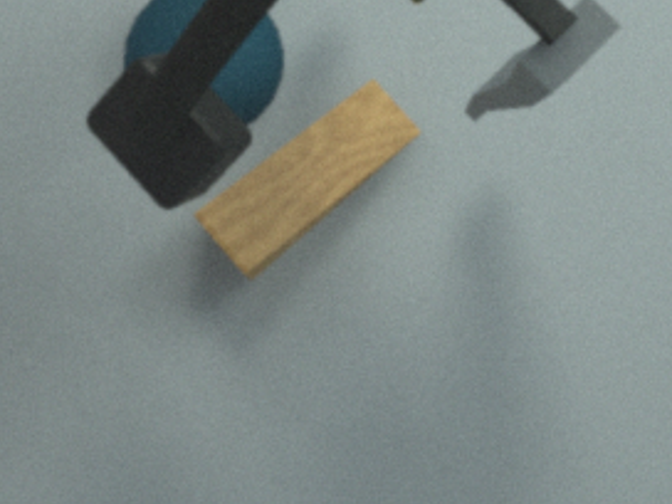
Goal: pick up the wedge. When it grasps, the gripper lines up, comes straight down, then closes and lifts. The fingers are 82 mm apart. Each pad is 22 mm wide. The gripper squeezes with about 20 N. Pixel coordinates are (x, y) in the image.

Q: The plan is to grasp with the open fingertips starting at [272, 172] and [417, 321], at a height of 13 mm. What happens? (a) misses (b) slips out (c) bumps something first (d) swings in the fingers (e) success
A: c
